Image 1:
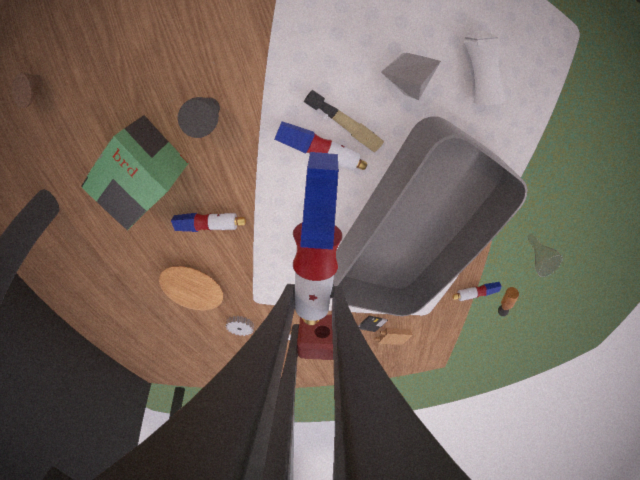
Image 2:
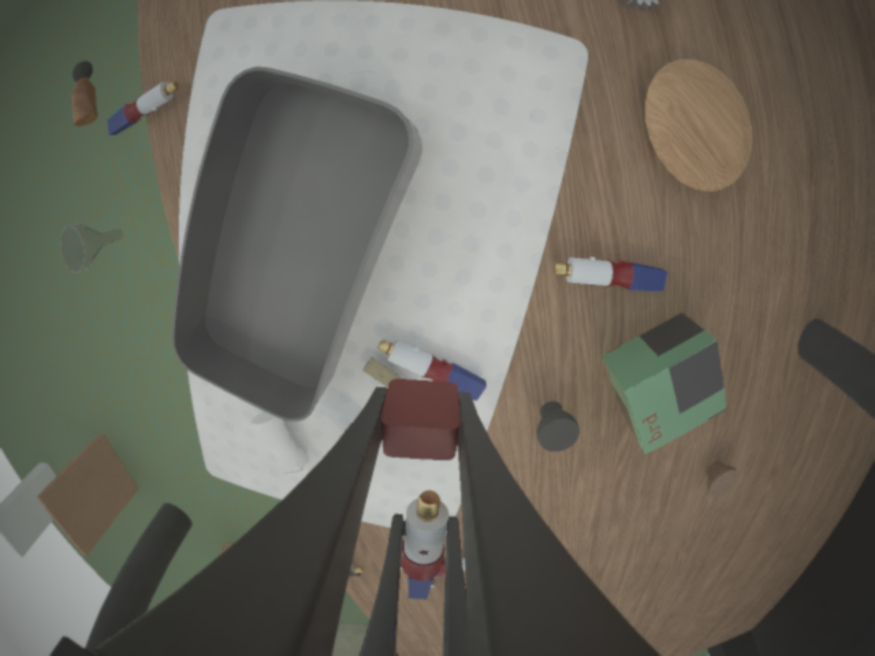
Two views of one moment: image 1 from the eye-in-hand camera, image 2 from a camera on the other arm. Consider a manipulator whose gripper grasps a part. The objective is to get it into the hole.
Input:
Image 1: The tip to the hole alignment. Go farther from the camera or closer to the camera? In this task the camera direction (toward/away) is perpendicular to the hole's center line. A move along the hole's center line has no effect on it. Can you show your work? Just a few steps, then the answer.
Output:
Image 1: tip at (310, 319), hole at (322, 331)
Image 2: tip at (429, 497), hole at (413, 441)
Let g be the gap along the axis, d the offset away from image 1's camera, and s the offset to the right in image 1
s ≈ -6.7 mm
In image 1 it looks 5.7 mm out along the axis: 0.54 g + 0.84 d + 0.03 s = 5.7
In image 2 it looks 21.0 mm out along the axis: 0.73 g - 0.69 d - 0.02 s = 21.0
Solving: g = 21.9 mm, d = -7.1 mm
So: farther
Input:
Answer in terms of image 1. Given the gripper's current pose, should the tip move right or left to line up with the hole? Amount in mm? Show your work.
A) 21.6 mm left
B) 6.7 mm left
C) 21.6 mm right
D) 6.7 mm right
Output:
Tip at (310, 319), hole at (322, 331)
Gap along the axis ≈ 21.9 mm
Pushed straight in, it lands at (310, 341)
Its miss has a component of 11.5 px left
Scale that way ≈ 1.71 px/mm
Offset = 11.5 / 1.71 = 6.7 mm
So: D
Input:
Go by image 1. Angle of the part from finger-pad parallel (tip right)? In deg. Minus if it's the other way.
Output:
-2
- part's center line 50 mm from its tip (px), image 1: (316, 243)
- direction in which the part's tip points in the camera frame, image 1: [-0.06, 0.78, 0.62]
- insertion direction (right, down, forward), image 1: [-0.04, 0.77, 0.63]
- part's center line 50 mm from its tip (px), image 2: (421, 559)
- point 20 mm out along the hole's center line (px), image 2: (412, 478)
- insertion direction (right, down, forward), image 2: [0.06, -0.89, -0.46]
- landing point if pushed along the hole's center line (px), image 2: (432, 456)
